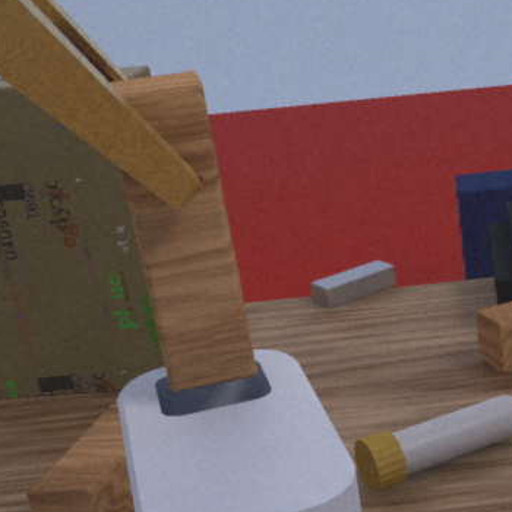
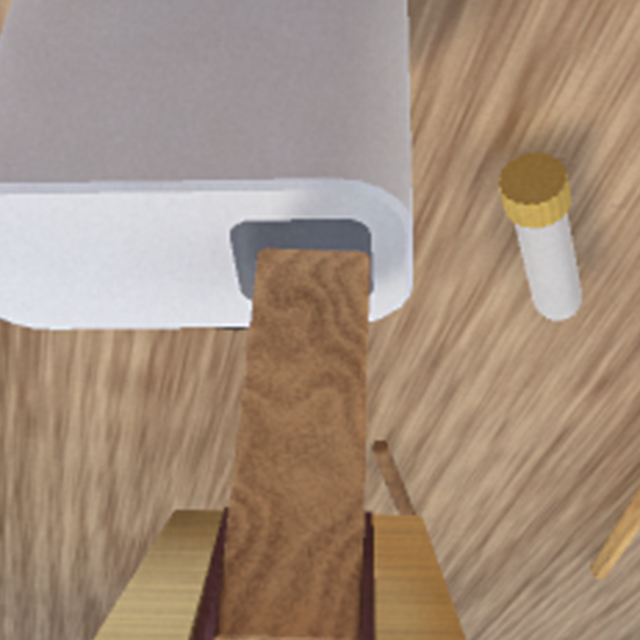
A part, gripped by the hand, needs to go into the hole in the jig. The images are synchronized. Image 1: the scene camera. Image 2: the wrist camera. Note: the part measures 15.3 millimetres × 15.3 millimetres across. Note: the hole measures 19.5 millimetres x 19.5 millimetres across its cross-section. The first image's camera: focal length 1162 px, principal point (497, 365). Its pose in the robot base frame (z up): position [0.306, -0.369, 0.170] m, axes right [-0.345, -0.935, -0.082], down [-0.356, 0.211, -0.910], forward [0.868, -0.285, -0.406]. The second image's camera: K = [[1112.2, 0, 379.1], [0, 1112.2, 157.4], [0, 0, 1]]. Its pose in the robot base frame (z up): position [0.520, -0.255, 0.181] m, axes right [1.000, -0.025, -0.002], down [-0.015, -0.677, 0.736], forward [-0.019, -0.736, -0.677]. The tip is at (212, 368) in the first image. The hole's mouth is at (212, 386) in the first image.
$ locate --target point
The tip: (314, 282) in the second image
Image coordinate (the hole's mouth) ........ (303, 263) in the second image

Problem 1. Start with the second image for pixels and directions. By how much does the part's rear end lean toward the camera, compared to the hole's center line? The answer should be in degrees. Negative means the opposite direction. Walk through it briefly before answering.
If it were straight, the part would be seen about 54° from end-on
It's seen about 53° from end-on
Its rear end leans 54 - 53 = 1° toward the camera, so its tip points away from the camera
Answer: 1
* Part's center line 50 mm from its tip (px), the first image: (154, 94)
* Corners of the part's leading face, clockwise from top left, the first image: (170, 361), (247, 346), (255, 376), (173, 392)
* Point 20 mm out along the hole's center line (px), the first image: (191, 283)
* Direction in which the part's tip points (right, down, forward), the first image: [0.09, 0.90, 0.42]
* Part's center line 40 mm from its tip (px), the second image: (295, 561)
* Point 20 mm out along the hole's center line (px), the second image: (296, 387)
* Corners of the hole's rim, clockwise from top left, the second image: (226, 220), (370, 218), (374, 302), (242, 304)
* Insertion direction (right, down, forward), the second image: [0.00, -0.74, 0.68]
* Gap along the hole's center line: 2.8 mm
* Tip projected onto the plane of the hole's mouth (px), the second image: (315, 265)
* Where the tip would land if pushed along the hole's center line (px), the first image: (214, 382)
